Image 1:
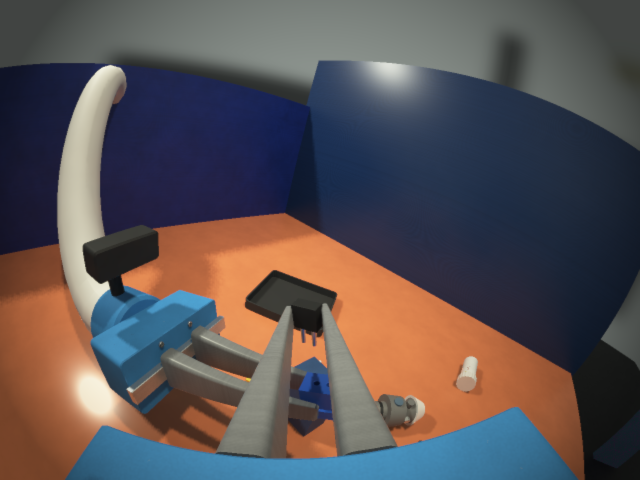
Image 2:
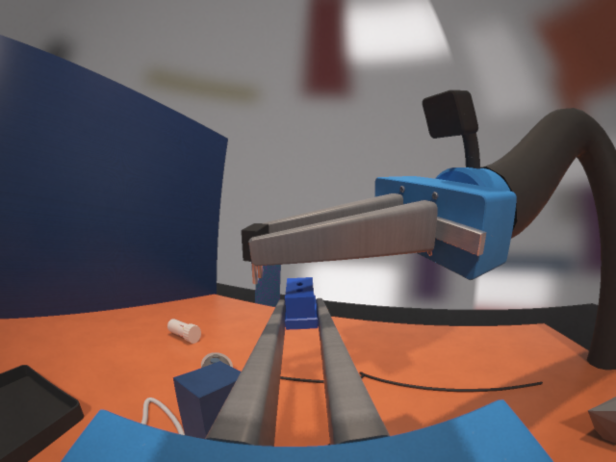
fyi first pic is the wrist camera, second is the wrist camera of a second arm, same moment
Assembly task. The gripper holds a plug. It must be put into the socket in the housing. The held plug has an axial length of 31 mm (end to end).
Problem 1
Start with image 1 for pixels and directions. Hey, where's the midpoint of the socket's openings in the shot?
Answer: [323, 383]
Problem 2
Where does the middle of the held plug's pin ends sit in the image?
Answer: [309, 343]
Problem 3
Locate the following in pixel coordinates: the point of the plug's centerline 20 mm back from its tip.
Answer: [307, 318]
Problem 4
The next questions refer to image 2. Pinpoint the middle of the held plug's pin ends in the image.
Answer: [258, 280]
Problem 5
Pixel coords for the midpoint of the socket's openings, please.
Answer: [299, 286]
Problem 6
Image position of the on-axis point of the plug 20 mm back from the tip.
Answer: [256, 246]
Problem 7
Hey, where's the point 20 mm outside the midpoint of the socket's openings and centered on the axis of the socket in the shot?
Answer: [297, 258]
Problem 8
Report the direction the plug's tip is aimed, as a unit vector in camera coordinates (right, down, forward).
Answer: [-0.01, 0.97, 0.24]
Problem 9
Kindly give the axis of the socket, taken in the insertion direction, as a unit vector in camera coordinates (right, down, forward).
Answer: [0.05, 0.96, 0.29]
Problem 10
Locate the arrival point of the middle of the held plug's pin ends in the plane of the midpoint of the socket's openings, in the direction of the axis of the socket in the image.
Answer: [261, 300]
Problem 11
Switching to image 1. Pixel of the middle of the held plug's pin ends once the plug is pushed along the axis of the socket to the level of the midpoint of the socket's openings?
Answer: [310, 359]
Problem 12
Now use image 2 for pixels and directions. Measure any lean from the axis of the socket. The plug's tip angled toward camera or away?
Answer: toward
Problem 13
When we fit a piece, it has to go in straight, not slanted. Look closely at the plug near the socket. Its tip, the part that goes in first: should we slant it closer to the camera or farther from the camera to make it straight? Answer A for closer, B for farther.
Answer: B
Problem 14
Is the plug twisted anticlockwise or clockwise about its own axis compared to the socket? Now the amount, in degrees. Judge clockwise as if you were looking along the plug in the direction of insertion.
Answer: 12 degrees clockwise
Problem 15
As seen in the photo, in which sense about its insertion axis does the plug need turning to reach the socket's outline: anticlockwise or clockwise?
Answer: anticlockwise
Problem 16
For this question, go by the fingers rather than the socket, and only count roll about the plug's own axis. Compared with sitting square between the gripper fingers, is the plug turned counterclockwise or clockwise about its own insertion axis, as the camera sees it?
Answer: Clockwise
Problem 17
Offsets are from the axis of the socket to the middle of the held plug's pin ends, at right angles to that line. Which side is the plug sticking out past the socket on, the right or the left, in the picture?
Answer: left
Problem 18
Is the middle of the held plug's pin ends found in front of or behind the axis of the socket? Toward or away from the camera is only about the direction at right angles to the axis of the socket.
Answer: In front
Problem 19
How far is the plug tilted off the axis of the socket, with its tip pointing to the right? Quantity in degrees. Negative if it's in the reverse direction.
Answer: -4
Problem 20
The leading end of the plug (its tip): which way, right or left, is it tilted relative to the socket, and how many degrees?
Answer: Left, 4°
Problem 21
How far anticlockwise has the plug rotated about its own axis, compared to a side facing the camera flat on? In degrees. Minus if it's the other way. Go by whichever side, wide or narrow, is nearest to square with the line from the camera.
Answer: -23
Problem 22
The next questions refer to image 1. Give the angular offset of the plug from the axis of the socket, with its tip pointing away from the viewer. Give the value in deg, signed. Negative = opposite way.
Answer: 5
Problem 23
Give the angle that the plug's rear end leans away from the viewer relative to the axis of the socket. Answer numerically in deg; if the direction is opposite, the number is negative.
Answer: -5
